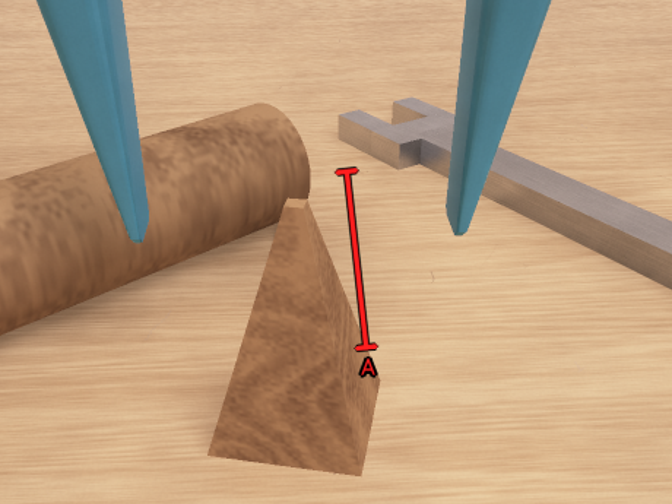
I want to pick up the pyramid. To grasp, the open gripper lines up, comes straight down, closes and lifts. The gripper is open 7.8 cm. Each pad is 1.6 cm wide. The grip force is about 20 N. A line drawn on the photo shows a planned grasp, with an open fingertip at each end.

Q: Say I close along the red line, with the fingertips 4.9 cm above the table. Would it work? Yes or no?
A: No
